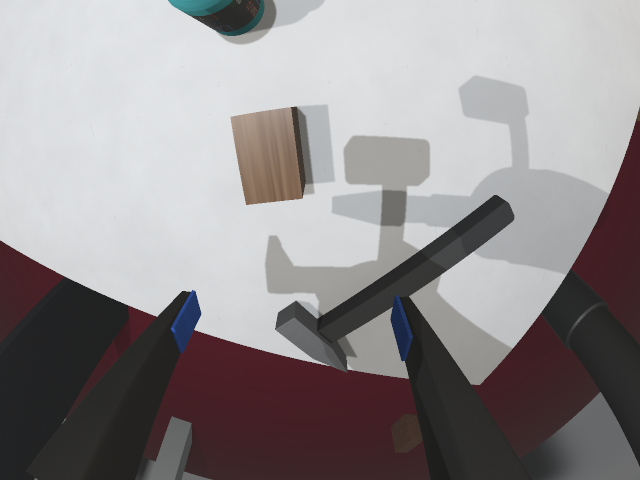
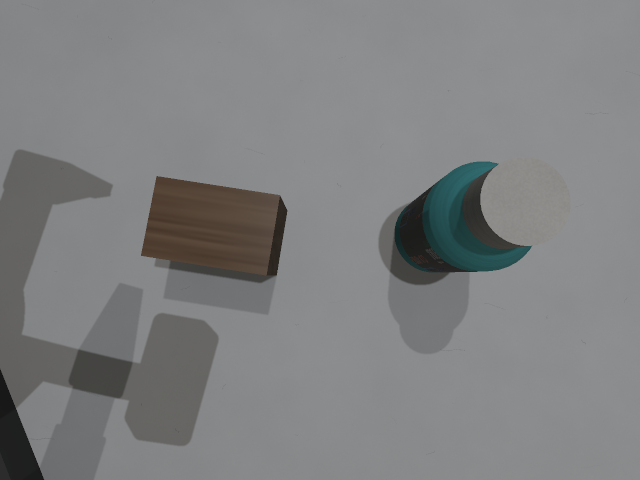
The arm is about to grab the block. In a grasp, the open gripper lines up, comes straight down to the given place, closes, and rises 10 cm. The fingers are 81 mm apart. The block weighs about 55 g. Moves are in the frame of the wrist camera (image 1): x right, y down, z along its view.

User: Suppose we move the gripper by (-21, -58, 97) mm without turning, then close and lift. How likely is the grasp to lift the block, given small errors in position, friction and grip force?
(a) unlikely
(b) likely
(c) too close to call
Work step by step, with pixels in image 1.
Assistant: Open fingertips: (224, 198) and (331, 198)
Their height above the table: 14 mm
Way in: clear.
The fingers overlap it by 29 mm from their tips.
They meet a corner or a slope.
That's too steep for friction to hold.
Answer: a

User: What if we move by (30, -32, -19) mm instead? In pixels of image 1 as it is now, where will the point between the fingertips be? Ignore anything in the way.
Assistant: (377, 224)

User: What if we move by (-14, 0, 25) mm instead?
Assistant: (269, 294)
